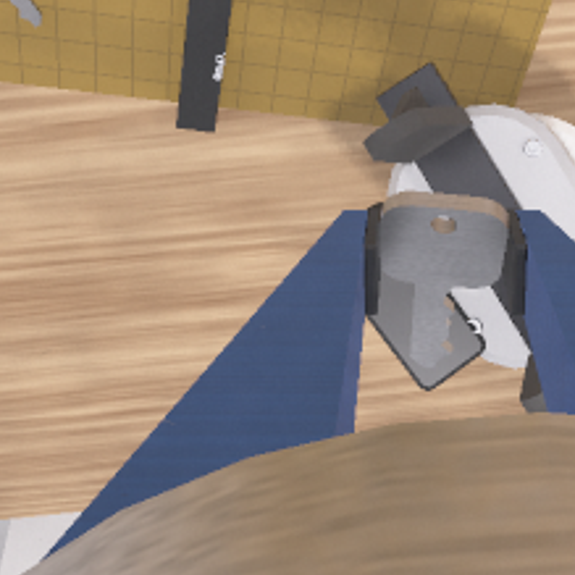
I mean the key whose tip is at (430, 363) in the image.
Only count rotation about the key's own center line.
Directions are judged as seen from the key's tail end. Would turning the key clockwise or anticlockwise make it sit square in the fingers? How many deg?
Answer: anticlockwise, 5°
